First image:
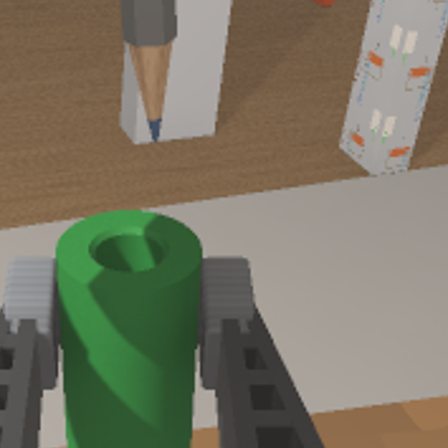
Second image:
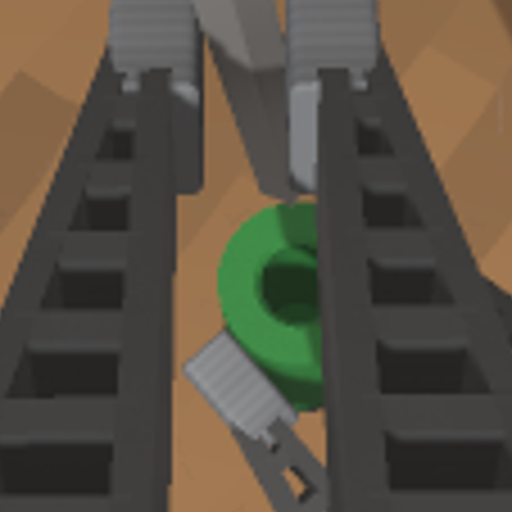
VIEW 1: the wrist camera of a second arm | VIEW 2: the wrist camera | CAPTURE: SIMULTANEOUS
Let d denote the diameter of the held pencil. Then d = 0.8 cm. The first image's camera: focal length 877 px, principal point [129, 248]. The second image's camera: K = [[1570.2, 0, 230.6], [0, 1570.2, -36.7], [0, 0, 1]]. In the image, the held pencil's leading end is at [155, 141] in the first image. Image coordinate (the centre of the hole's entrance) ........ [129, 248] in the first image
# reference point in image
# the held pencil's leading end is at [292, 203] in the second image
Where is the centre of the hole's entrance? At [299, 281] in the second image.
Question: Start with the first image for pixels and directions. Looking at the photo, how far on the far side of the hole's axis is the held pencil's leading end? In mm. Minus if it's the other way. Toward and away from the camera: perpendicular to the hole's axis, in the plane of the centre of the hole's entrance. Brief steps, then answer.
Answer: The first image: leading end at [155, 141], hole at [129, 248]
The second image: leading end at [292, 203], hole at [299, 281]
Let g be the gap along the axis, d the offset away from the first image's camera, and s the offset to the right in the first image
s ≈ 4.1 mm
In the first image it looks 16.8 mm out along the axis: 0.83 g + 0.56 d - 0.01 s = 16.8
In the second image it looks -0.9 mm across the axis (right is positive): -0.66 d + 0.75 s = -0.9
Solving: g = 16.2 mm, d = 6.0 mm
Answer: +6.0
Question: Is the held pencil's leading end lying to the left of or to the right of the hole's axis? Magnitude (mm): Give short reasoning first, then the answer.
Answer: Leading end at [155, 141], hole at [129, 248]
Gap along the axis ≈ 16.3 mm
Pushed straight in, it lands at [154, 228]
Its miss has a component of 24.7 px right
Scale that way ≈ 6.09 px/mm
Offset = 24.7 / 6.09 = 4.1 mm
Answer: Right, 4.1 mm
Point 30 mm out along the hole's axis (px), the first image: [129, 73]
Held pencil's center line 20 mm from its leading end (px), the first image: [148, 15]
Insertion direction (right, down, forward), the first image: [0.00, 0.83, 0.56]
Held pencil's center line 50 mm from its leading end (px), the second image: [262, 94]
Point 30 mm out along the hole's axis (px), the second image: [299, 230]
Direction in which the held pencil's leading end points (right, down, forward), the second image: [0.10, 0.37, 0.92]
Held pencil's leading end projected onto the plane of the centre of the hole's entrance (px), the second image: [293, 232]
